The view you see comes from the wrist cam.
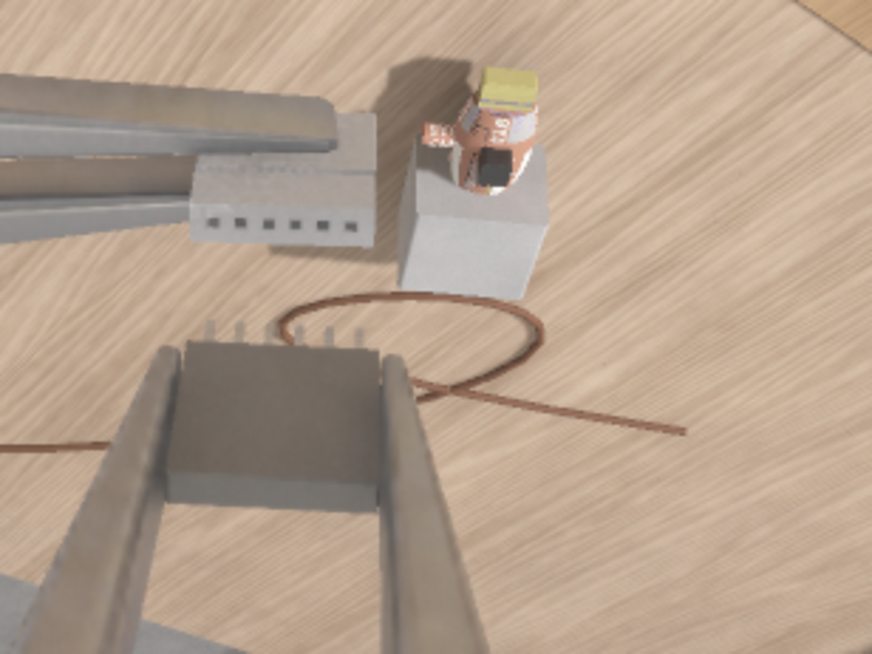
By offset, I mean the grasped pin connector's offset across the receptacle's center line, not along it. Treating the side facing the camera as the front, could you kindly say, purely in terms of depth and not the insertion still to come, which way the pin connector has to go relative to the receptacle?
Toward the front
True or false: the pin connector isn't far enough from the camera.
False
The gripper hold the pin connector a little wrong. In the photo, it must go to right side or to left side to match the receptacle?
Left side
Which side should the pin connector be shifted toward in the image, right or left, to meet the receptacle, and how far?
Left, 1.3 mm
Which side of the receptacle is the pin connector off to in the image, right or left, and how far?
Right, 1.3 mm
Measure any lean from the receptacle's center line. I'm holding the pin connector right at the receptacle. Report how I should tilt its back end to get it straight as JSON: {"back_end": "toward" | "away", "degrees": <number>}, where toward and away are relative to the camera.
{"back_end": "away", "degrees": 4}
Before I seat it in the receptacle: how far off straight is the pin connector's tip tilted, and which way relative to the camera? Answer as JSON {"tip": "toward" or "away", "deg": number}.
{"tip": "away", "deg": 4}
